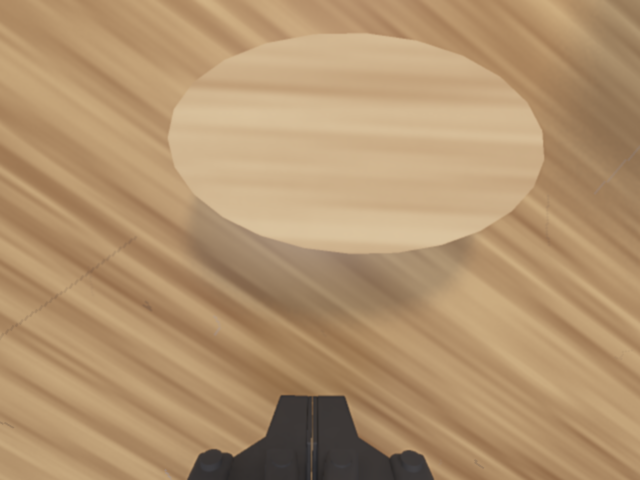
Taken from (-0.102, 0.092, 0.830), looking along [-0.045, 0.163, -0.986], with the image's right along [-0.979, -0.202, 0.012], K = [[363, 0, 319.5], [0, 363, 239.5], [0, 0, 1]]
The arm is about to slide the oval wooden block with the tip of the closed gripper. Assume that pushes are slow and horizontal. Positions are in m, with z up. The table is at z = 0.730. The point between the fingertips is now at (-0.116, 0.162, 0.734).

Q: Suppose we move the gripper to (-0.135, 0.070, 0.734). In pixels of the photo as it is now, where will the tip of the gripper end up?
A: (460, 118)

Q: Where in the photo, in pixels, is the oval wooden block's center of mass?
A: (352, 152)

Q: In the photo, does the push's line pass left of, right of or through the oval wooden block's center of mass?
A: Right of it

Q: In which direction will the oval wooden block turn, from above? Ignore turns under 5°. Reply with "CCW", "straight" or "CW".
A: CCW
